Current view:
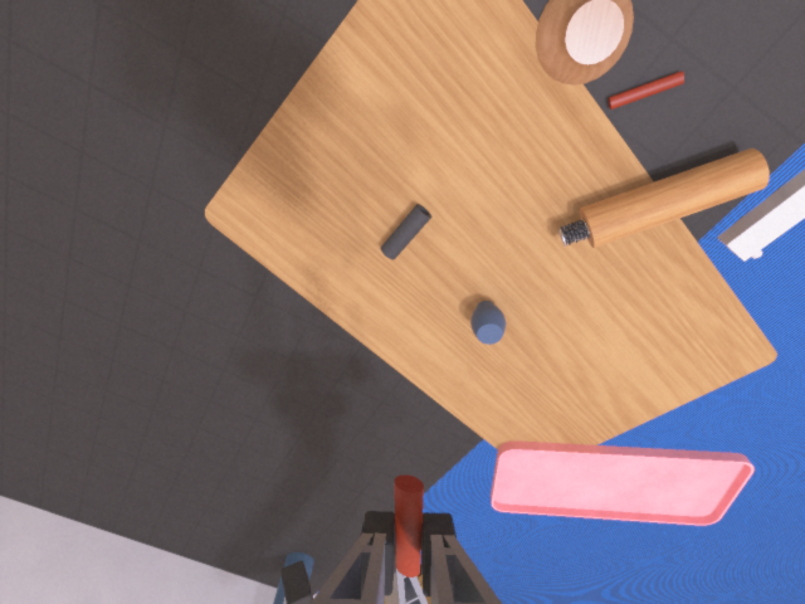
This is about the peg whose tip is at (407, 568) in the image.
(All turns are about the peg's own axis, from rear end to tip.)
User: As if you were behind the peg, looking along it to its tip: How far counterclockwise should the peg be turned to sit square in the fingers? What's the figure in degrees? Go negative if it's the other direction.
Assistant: +17.2
